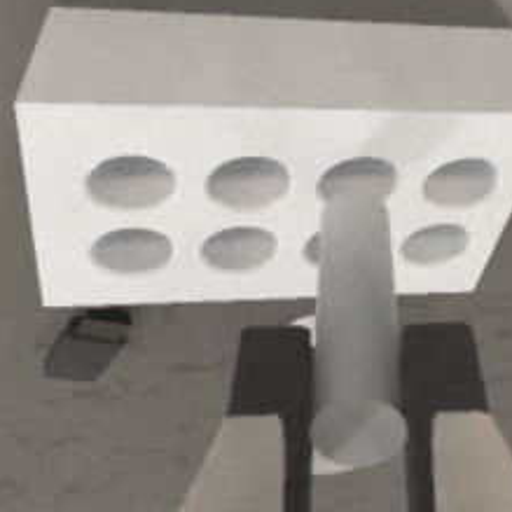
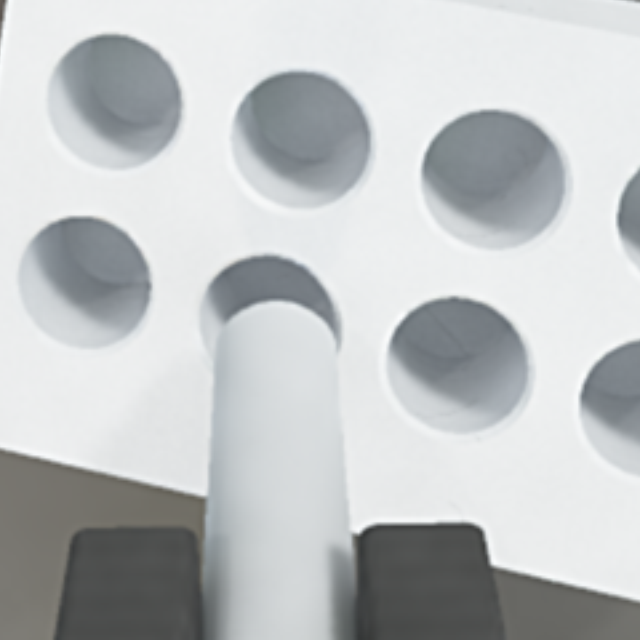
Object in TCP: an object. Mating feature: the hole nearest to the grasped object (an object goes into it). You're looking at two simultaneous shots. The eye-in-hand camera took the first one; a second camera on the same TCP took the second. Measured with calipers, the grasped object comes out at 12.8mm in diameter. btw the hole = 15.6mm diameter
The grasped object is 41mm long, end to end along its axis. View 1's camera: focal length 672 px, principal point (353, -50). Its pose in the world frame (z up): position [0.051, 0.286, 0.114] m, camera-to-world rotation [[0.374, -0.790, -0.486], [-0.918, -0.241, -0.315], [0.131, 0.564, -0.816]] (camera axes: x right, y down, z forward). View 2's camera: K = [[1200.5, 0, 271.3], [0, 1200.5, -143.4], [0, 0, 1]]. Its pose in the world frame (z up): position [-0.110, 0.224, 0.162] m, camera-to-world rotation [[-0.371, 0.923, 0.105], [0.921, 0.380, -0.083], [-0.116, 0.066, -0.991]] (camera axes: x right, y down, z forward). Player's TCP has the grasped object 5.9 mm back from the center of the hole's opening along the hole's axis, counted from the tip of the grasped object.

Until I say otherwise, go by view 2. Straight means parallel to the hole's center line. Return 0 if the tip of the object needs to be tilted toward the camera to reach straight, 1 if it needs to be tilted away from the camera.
1

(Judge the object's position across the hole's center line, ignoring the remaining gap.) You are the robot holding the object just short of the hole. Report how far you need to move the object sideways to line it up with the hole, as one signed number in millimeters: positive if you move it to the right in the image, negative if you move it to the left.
-1 mm

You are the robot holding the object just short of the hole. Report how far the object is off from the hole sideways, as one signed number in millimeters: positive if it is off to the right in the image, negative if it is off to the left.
+1 mm

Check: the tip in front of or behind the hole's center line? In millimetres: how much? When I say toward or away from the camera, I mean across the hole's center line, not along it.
in front, 1 mm
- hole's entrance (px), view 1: (359, 185)
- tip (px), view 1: (354, 215)
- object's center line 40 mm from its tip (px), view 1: (358, 428)
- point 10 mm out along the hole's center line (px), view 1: (366, 231)
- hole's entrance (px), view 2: (266, 326)
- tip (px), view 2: (275, 346)
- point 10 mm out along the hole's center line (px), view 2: (254, 370)
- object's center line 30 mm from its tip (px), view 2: (279, 606)
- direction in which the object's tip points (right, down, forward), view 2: [-0.01, -0.33, 0.94]
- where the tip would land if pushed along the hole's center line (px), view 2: (281, 321)
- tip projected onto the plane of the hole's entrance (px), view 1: (350, 188)

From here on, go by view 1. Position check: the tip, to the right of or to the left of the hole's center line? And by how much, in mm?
left, 2 mm

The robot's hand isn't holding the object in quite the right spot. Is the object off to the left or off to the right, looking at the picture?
It's off to the left.
